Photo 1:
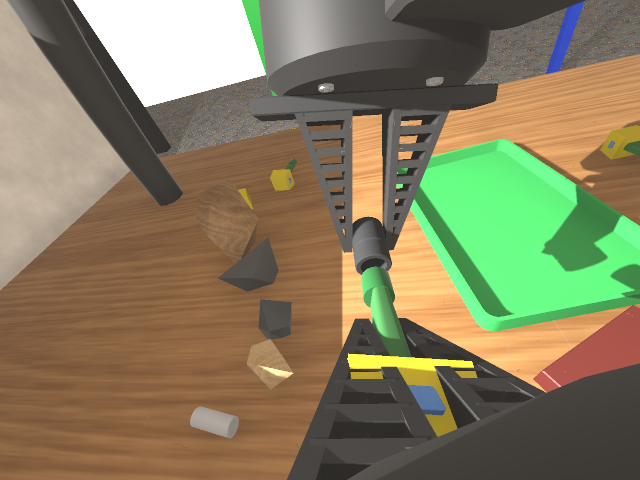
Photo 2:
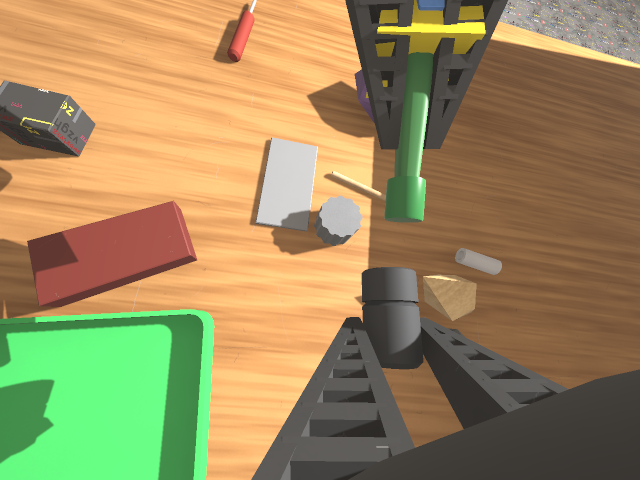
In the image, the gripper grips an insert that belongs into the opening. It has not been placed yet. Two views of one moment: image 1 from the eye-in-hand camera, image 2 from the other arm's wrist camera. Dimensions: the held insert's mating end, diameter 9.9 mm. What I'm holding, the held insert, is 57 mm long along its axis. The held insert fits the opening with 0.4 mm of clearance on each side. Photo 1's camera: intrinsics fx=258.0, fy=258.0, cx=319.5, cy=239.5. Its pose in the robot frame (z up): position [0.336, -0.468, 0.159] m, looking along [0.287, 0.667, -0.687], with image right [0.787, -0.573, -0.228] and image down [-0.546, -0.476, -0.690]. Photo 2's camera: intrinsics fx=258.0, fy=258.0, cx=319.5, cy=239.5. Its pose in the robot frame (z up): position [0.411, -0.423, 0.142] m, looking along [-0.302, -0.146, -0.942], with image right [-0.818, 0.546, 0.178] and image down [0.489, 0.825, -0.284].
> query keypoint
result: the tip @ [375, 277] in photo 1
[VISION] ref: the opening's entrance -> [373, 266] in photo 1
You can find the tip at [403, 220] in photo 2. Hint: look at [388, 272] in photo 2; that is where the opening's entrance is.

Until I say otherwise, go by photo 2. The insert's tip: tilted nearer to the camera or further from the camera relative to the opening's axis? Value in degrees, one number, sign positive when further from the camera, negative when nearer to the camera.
14
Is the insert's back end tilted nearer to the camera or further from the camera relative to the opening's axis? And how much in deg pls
14° nearer
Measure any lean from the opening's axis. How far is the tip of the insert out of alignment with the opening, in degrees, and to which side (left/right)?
7 degrees, left
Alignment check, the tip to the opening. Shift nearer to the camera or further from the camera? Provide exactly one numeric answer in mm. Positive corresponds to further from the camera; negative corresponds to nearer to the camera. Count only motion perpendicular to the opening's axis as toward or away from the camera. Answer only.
8.2
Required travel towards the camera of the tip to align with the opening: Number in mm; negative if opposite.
-8.2
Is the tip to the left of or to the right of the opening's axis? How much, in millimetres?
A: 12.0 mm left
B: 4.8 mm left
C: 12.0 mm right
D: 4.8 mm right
D
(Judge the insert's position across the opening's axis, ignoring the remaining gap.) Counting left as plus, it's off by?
-4.8 mm
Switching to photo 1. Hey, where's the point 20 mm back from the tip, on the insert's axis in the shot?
[383, 321]
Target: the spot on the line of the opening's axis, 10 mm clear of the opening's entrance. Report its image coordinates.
[377, 287]
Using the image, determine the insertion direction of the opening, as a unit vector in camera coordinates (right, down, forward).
[-0.01, -0.71, 0.70]
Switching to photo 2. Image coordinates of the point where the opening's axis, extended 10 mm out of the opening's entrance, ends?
[386, 238]
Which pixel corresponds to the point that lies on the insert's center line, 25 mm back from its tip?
[410, 127]
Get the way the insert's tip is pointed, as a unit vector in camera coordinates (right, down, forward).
[-0.08, 1.00, -0.04]
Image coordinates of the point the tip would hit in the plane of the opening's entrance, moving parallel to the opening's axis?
[406, 265]
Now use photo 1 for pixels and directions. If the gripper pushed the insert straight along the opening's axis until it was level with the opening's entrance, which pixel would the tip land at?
[370, 251]
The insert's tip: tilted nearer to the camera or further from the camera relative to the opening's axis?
Further
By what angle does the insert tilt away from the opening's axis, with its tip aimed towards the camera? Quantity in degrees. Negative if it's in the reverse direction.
-16
